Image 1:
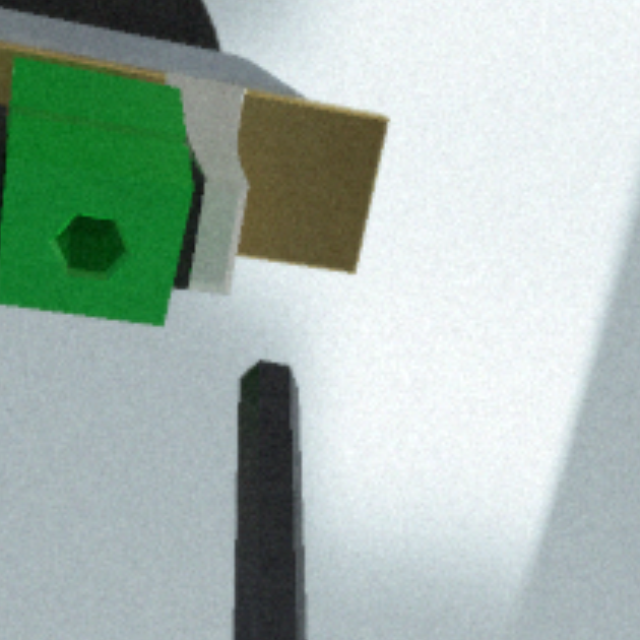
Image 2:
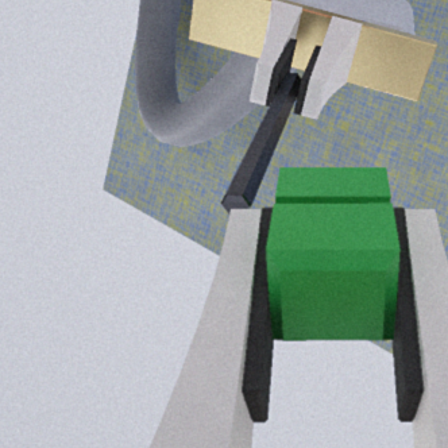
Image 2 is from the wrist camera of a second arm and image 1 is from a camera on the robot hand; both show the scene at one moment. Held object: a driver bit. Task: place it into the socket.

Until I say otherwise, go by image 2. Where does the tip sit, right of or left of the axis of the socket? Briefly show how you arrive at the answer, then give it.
Tip at [235, 205], socket at [333, 208]
Gap along the axis ≈ 10.3 mm
Pushed straight in, it lands at [226, 237]
Its miss has a component of 101.1 px left
Scale that way ≈ 5.42 px/mm
Offset = 101.1 / 5.42 = 18.7 mm
So: Left

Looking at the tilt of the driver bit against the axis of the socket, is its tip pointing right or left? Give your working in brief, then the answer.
Tip at [235, 205]
50 mm back along its center line: [282, 103]
If it were straight, that would be at [263, 103]
The difference has a component of 19.1 px right
At about 3.52 px/mm, that's 19.1 / 3.52 = 5.4 mm
Its tail end leans asin(5.4 / 50) = 6° that way, so its tip points left
So: Left

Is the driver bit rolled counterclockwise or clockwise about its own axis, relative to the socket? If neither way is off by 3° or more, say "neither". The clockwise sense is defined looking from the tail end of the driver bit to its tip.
neither

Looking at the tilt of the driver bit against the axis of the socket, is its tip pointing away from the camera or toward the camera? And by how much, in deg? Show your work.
Tip at [235, 205]
50 mm back along its center line: [282, 103]
If it were straight, that would be at [263, 103]
The difference has a component of 3.2 px toward the camera
At about 3.16 px/mm, that's 3.2 / 3.16 = 1.0 mm
Its tail end leans asin(1.0 / 50) = 1° that way, so its tip points away from the camera
So: Away, 1°

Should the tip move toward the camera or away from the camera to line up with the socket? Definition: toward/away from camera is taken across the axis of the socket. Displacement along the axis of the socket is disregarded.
Toward

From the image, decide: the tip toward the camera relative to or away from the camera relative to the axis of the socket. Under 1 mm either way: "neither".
Away

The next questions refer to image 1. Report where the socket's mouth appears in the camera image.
[91, 247]

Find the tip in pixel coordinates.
[269, 381]

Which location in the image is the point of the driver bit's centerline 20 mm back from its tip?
[269, 506]

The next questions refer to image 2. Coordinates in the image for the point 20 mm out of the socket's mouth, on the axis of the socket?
[333, 153]

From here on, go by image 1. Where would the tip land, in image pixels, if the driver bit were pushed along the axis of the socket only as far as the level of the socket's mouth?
[259, 324]
